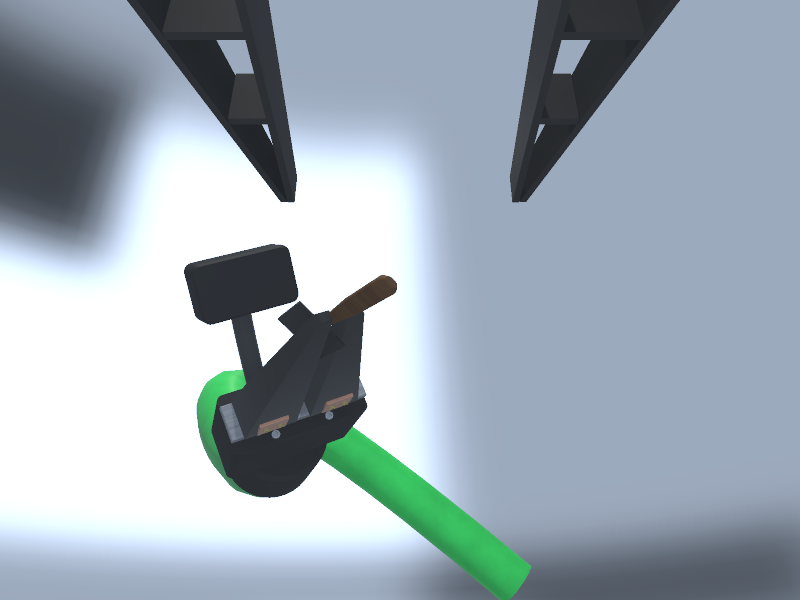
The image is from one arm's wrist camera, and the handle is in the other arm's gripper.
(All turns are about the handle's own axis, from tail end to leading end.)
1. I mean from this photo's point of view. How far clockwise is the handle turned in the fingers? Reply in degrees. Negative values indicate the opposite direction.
-30
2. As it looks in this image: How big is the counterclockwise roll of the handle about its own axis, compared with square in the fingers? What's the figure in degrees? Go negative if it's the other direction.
30
